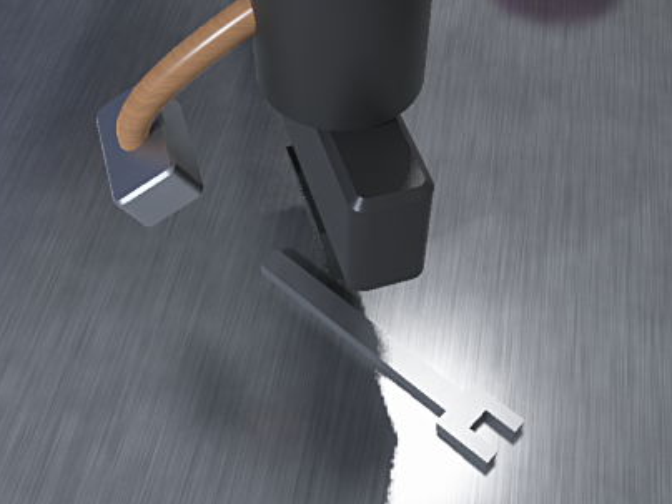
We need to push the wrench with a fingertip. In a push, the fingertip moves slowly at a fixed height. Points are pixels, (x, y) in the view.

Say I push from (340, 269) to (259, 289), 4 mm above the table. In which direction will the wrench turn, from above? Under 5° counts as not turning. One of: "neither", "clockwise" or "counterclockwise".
counterclockwise
